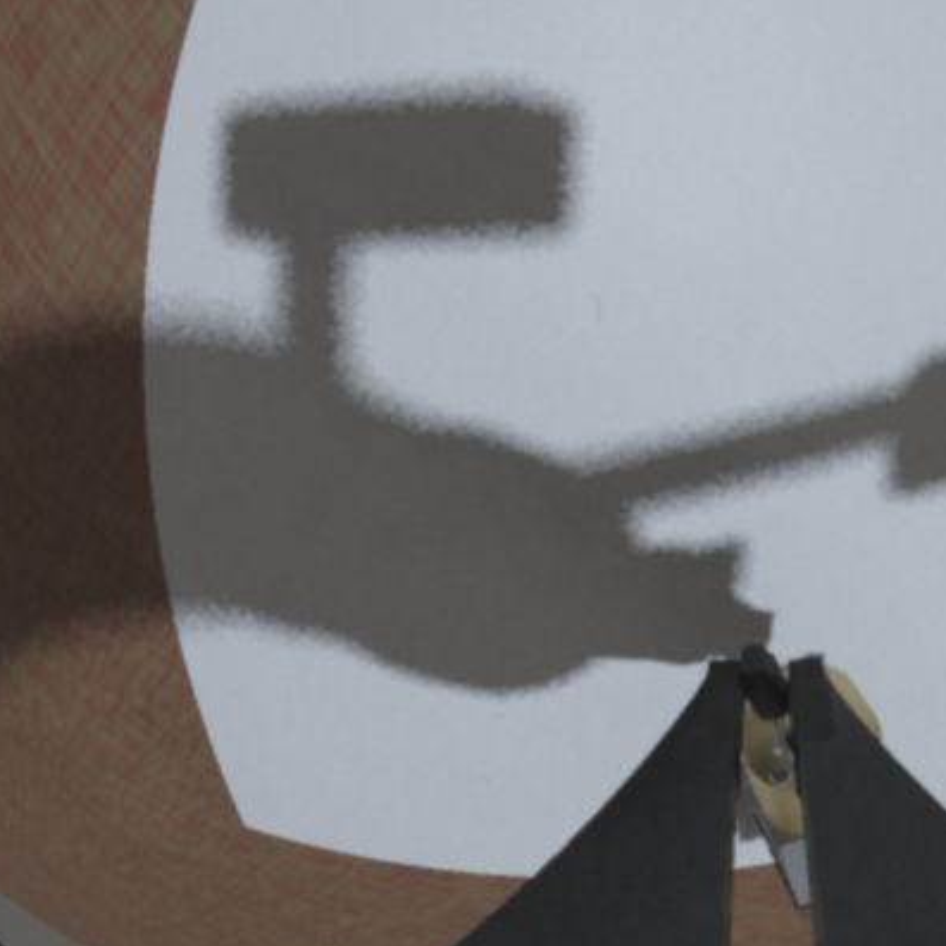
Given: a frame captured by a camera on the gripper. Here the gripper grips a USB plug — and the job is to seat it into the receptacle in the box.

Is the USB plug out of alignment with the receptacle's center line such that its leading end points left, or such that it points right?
Right
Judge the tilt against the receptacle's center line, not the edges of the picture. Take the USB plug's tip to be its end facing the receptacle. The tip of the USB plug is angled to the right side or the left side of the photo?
It is angled to the right side.
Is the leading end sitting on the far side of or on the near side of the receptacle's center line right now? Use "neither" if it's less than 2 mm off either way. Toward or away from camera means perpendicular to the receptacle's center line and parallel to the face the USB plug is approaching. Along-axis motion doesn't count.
Far side
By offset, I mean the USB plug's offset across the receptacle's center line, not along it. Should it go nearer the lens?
Yes
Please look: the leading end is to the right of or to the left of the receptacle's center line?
Left
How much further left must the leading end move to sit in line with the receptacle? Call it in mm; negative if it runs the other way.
-2
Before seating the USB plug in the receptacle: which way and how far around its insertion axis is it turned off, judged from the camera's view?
clockwise 19°
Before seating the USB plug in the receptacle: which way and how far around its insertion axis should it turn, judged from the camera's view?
counterclockwise 19°
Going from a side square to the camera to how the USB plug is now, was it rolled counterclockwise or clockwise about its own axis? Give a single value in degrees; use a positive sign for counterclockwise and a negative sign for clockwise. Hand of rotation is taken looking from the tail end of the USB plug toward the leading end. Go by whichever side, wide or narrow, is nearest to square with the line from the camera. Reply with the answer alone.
-19
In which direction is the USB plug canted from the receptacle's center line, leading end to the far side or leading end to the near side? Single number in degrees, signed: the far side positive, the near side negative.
+4
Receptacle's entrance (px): [795, 744]
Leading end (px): [780, 714]
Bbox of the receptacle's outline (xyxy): [783, 730, 806, 759]
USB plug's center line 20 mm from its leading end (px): [757, 669]
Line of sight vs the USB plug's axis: 33°
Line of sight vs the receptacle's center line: 33°
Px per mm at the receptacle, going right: 4.4
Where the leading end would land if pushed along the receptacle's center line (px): [783, 729]
